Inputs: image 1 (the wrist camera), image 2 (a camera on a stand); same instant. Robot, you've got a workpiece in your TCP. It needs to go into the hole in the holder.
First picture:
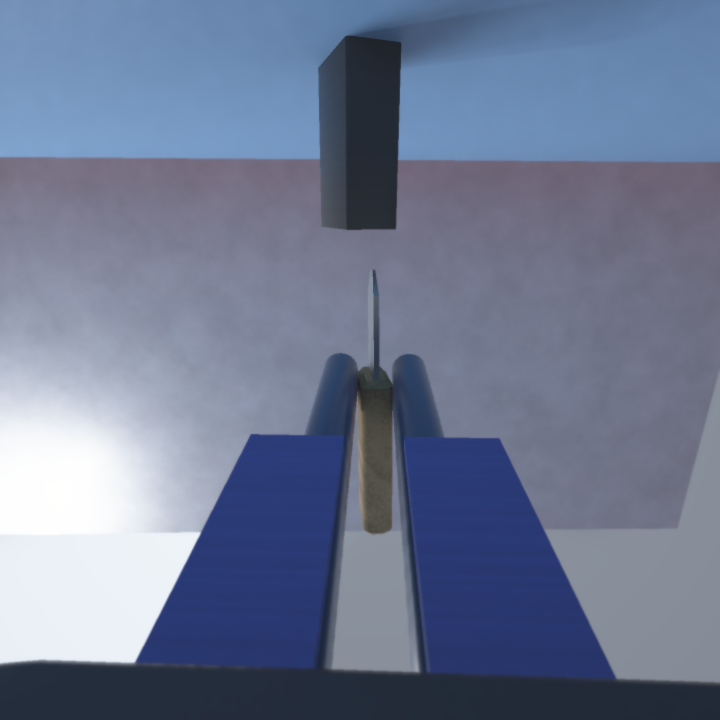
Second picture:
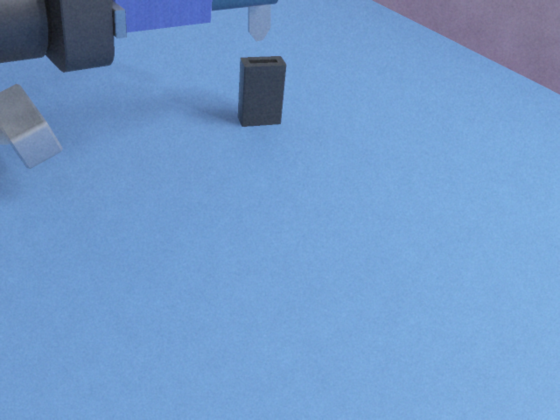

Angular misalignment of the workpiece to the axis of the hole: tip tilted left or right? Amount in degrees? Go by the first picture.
Left, 1 degree
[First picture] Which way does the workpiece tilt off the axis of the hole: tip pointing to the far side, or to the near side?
Far side
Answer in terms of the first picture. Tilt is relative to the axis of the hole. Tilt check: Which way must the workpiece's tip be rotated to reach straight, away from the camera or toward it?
The tip must be rotated 3° toward the camera.
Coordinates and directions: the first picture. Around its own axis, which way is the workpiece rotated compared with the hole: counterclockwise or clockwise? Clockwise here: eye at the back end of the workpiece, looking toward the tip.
Counterclockwise
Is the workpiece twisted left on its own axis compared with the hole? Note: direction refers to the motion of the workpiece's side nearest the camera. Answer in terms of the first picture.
Yes
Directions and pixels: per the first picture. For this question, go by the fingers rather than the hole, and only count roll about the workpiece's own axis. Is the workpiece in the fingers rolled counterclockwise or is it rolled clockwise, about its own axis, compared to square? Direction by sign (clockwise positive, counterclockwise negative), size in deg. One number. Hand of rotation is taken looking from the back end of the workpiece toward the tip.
7
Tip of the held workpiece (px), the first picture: [372, 269]
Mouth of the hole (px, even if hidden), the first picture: [356, 227]
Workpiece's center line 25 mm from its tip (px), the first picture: [373, 341]
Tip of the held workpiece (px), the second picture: [259, 40]
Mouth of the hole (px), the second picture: [263, 61]
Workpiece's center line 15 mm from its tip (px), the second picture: [259, 20]
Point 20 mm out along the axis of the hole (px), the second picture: [265, 34]
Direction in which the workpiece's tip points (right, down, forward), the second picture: [-0.03, 0.78, 0.63]
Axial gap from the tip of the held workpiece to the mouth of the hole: 14 mm
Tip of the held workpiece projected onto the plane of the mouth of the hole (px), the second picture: [258, 58]
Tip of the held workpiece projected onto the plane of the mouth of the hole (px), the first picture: [373, 228]
